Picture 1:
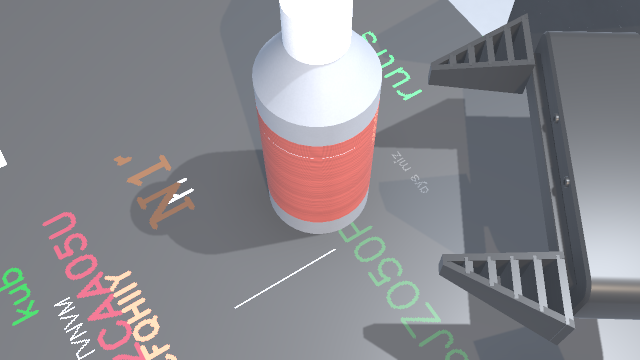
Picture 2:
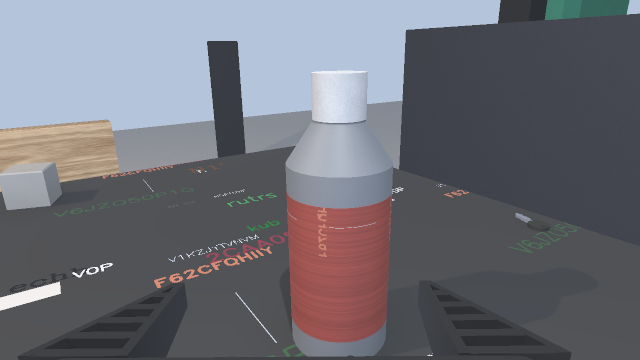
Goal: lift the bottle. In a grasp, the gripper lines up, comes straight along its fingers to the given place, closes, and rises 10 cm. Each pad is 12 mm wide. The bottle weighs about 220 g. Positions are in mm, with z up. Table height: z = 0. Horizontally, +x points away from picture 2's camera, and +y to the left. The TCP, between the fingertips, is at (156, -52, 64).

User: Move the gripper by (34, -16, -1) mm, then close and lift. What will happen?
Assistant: It slips out as the fingers close.

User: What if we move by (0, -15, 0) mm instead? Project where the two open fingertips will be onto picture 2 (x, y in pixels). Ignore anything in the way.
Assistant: (220, 294) and (453, 292)

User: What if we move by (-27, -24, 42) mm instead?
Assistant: (217, 231) and (518, 228)

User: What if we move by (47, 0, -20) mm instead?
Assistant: (217, 276) and (396, 275)

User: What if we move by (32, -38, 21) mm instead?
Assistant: (279, 219) and (483, 216)

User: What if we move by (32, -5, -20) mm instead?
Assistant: (219, 291) and (410, 289)

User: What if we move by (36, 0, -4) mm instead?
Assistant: (209, 260) and (401, 258)
